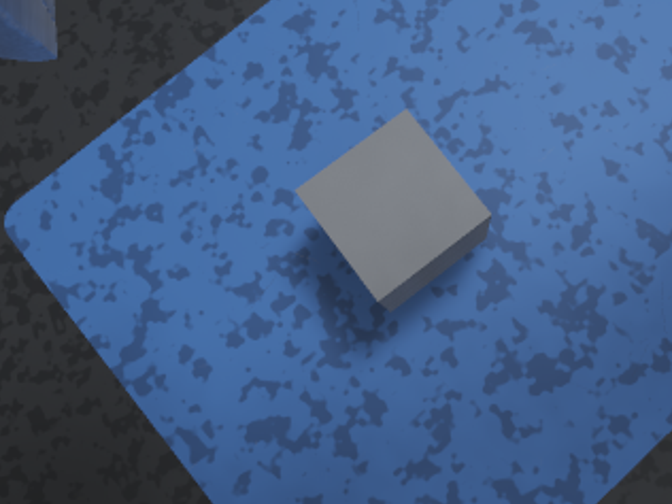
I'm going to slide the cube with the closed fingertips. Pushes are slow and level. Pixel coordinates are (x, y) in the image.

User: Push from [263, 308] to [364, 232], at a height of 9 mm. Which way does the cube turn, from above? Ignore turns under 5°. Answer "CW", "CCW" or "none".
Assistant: CW
